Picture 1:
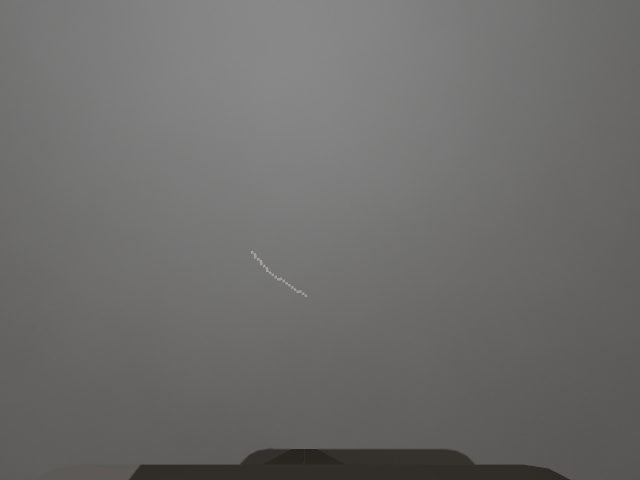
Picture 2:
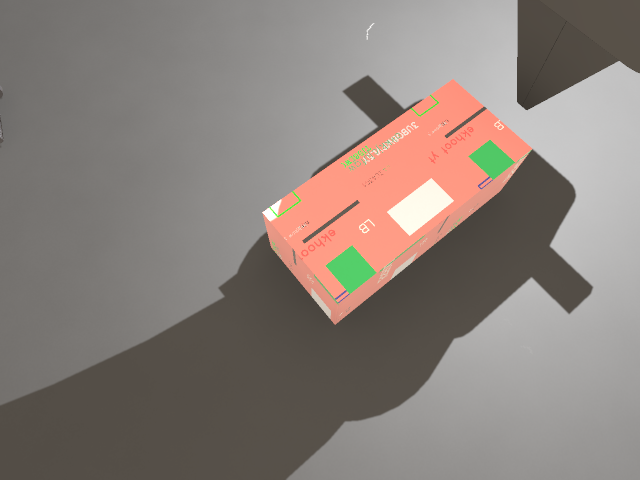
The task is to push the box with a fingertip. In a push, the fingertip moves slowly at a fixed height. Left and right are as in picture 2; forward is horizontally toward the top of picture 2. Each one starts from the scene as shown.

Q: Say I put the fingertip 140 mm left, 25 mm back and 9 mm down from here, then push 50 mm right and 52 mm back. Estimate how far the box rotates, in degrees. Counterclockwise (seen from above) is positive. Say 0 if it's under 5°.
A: 34

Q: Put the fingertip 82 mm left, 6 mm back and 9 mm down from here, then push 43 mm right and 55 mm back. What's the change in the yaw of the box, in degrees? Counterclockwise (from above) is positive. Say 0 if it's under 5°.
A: -51

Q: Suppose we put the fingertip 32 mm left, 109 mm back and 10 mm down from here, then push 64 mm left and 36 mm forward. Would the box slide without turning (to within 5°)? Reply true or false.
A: false

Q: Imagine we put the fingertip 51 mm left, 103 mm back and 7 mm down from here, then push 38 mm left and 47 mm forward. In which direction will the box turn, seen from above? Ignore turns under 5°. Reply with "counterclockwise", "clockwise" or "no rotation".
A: clockwise

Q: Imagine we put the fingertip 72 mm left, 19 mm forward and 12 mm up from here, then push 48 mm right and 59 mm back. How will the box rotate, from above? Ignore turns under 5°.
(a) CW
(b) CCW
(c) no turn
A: a

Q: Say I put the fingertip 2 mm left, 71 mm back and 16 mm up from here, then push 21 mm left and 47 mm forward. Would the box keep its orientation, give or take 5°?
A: No

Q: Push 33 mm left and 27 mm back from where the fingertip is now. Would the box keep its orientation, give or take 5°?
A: Yes

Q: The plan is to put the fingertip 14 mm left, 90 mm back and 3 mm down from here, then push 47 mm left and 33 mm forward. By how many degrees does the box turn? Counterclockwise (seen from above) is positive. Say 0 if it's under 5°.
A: 0

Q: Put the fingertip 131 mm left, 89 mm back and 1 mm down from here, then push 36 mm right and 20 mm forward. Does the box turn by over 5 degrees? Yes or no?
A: No

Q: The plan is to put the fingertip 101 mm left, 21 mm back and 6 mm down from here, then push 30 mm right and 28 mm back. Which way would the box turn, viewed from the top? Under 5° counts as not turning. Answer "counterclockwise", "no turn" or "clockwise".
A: no turn

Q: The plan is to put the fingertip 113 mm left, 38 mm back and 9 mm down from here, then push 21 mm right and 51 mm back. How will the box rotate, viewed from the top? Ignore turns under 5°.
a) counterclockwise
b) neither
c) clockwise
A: a

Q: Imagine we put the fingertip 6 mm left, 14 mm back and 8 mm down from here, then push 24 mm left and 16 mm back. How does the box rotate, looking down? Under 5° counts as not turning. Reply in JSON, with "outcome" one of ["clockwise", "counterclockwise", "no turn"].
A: {"outcome": "no turn"}

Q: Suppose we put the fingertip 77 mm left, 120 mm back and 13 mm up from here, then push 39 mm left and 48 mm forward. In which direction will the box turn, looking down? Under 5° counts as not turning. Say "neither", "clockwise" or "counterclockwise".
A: clockwise

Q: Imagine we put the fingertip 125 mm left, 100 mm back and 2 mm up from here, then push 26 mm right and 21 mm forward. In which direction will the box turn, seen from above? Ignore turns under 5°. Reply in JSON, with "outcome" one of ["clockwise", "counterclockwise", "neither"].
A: {"outcome": "neither"}
